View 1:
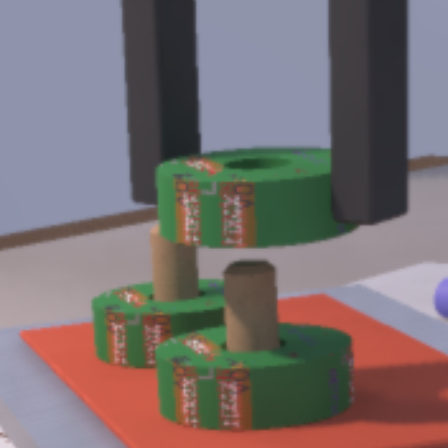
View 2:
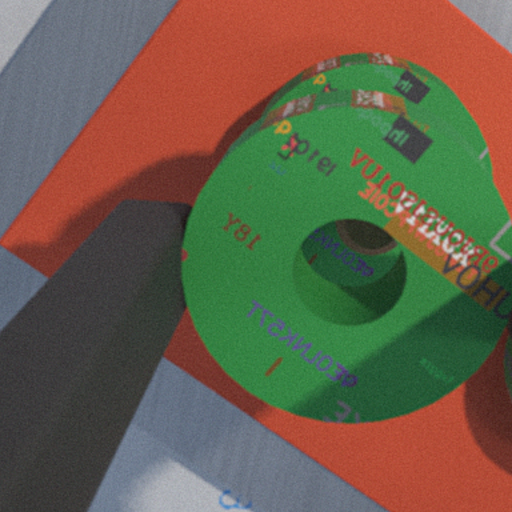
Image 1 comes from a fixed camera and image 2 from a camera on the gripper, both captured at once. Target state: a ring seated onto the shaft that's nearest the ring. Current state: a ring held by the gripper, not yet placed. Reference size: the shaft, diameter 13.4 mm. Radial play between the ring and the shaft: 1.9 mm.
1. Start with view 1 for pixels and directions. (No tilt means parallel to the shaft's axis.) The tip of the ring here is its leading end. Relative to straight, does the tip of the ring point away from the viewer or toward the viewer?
away

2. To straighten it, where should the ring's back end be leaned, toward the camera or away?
It should be leaned away from the camera.

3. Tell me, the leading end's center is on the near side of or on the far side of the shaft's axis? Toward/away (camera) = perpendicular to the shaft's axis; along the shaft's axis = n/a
near side

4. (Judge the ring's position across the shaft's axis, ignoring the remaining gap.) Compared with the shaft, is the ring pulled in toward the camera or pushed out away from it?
Pulled in
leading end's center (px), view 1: (259, 227)
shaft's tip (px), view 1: (249, 262)
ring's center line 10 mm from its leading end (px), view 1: (258, 187)
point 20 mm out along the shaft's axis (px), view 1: (245, 184)
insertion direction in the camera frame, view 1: [0.09, 0.96, 0.28]
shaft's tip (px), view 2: (373, 223)
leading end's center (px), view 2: (351, 238)
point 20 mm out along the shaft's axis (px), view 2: (378, 265)
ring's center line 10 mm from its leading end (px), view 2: (350, 259)
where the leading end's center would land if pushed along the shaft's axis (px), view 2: (350, 220)
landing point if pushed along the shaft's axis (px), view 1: (261, 264)
